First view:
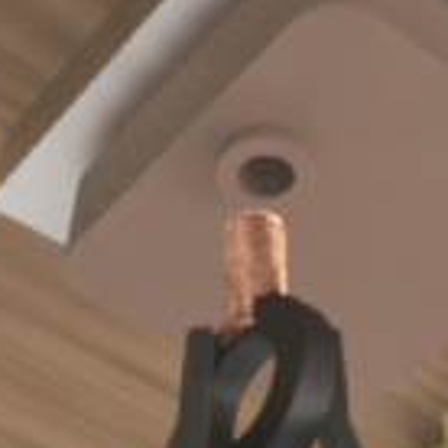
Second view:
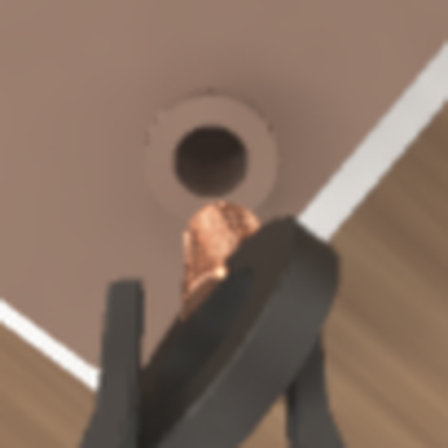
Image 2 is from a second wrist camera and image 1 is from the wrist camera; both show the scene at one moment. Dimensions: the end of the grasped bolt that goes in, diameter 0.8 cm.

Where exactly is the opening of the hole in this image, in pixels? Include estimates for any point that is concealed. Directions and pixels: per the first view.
[265, 177]

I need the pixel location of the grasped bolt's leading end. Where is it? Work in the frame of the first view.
[255, 229]

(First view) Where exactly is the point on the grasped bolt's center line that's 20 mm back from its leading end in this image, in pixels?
[254, 347]

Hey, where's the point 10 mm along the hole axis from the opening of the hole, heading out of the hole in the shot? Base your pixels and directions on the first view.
[265, 225]

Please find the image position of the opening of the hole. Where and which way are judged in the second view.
[210, 161]

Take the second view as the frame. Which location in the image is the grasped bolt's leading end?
[224, 237]

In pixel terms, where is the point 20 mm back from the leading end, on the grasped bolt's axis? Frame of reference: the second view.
[225, 315]

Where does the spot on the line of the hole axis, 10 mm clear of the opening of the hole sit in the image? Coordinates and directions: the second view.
[210, 190]

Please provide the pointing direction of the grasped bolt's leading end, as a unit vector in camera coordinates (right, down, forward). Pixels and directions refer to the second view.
[0.00, -0.20, 0.98]

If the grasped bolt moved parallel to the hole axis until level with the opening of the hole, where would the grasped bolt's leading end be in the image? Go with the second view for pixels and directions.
[223, 193]

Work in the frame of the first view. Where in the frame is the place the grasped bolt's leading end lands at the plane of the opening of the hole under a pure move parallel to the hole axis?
[256, 158]

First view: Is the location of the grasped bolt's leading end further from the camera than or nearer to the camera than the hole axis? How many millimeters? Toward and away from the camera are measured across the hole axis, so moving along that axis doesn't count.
3.6 mm nearer

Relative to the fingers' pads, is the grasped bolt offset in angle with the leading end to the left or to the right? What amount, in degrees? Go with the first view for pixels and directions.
0.0 deg

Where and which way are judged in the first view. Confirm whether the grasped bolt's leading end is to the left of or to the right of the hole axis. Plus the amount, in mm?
1.4 mm left

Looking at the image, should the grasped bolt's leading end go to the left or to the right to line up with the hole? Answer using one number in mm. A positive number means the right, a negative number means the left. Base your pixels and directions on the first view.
1.4
